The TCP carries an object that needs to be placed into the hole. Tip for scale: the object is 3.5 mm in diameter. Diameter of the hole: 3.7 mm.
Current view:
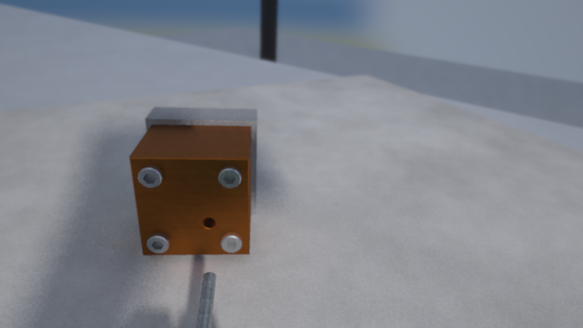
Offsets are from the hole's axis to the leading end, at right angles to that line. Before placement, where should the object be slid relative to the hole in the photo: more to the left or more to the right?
It should be slid more to the left.
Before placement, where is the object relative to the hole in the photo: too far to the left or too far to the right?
It's too far to the right.
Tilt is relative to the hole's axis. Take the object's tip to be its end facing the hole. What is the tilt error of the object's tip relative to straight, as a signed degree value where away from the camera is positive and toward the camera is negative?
-6°
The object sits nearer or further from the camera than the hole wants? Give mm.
Further, 2.8 mm.
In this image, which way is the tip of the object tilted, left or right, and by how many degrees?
Left, 2 degrees
